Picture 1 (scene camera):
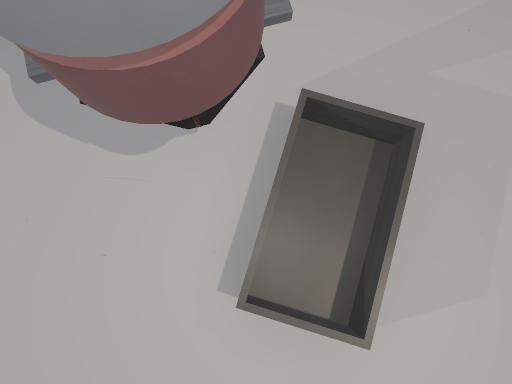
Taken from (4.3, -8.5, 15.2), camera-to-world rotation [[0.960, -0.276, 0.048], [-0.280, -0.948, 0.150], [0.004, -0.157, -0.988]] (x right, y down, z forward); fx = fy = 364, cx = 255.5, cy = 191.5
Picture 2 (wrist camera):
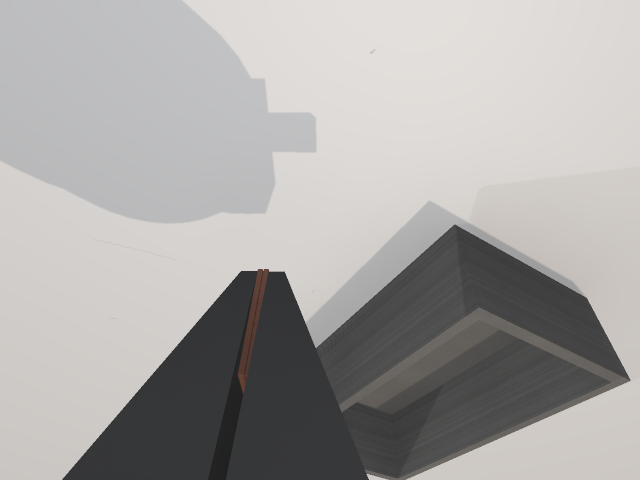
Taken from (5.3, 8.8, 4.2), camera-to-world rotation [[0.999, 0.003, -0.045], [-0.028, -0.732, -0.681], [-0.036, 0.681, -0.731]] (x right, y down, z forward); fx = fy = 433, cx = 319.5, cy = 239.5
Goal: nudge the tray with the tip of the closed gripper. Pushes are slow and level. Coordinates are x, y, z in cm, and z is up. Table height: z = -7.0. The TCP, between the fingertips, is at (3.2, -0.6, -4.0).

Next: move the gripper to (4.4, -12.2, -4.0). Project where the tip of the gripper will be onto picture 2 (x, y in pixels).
(319, 449)

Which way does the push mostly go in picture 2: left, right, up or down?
down

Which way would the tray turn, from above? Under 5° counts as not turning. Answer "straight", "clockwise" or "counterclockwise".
counterclockwise
